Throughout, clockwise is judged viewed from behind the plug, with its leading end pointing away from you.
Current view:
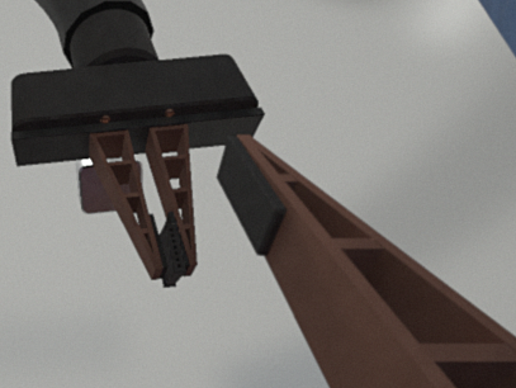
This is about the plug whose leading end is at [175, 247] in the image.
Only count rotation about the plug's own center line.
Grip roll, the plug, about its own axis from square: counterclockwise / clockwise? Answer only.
counterclockwise
